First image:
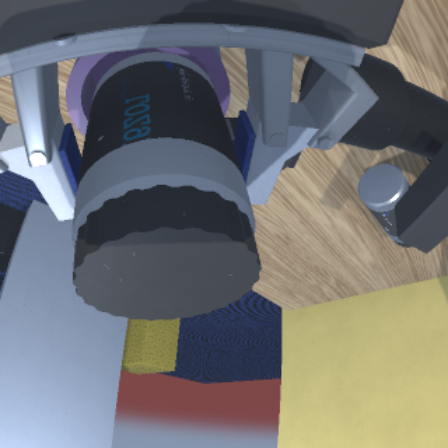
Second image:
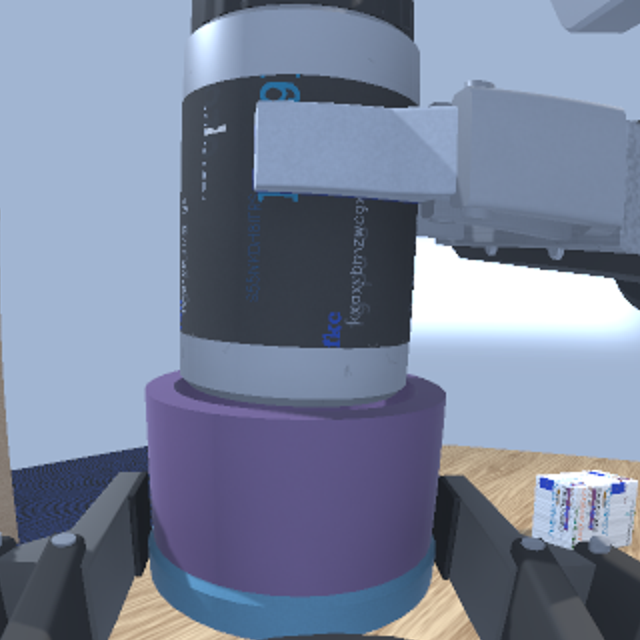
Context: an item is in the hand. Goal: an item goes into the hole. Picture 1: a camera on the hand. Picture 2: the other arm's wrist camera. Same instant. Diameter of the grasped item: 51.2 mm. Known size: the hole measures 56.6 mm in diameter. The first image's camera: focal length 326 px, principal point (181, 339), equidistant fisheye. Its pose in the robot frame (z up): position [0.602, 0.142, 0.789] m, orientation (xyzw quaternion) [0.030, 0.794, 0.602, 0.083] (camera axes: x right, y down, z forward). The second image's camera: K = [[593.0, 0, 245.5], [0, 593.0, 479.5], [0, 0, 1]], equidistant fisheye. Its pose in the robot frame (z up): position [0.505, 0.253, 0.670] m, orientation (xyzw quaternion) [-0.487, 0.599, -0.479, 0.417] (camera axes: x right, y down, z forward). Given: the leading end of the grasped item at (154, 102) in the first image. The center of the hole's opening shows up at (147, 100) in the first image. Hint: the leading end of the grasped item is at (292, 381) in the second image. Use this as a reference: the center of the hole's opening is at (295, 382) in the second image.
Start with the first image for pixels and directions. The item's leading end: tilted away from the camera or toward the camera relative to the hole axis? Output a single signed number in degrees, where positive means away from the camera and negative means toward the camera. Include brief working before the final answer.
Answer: Leading end at (154, 102)
50 mm back along its center line: (159, 178)
If it were straight, that would be at (156, 181)
The difference has a component of 2.7 px toward the camera
At about 2.11 px/mm, that's 2.7 / 2.11 = 1.3 mm
Its back end leans asin(1.3 / 50) = 1° that way, so its leading end points away from the camera
=> 1
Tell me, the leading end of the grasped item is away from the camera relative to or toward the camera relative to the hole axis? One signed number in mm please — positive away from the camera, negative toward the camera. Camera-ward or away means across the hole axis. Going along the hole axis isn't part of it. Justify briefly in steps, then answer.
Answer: The first image: leading end at (154, 102), hole at (147, 100)
The second image: leading end at (292, 381), hole at (295, 382)
Let g be the gap along the axis, d the offset away from the first image's camera, and s the offset to the right in the first image
s ≈ 2.7 mm
In the first image it looks 1.1 mm out along the axis: 0.52 g + 0.86 d - 0.01 s = 1.1
In the second image it looks 0.4 mm out along the axis: 0.98 g - 0.01 d - 0.19 s = 0.4
Solving: g = 0.9 mm, d = 0.7 mm
=> 0.7
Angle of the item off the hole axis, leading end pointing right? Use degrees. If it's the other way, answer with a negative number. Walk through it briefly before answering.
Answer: Leading end at (154, 102)
50 mm back along its center line: (159, 178)
If it were straight, that would be at (156, 181)
The difference has a component of 3.5 px right
At about 3.1 px/mm, that's 3.5 / 3.1 = 1.1 mm
Its back end leans asin(1.1 / 50) = 1° that way, so its leading end points left
=> -1
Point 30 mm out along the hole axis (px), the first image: (147, 140)
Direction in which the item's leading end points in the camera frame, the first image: [-0.09, -0.95, 0.31]
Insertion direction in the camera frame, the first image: [-0.06, -0.96, 0.29]
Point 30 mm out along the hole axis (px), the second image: (297, 253)
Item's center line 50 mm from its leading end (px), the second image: (300, 160)
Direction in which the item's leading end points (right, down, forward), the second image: [-0.02, 0.93, 0.37]
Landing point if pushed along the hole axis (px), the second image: (292, 384)
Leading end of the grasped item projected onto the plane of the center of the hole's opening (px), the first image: (154, 101)
